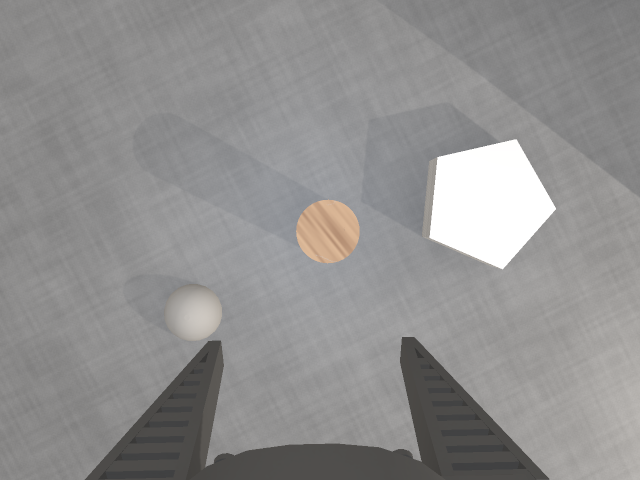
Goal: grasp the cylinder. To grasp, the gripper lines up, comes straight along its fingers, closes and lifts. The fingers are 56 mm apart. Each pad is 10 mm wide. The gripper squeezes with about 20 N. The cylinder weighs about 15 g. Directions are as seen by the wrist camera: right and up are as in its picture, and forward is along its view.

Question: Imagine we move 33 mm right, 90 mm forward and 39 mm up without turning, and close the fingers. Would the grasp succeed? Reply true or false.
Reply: false
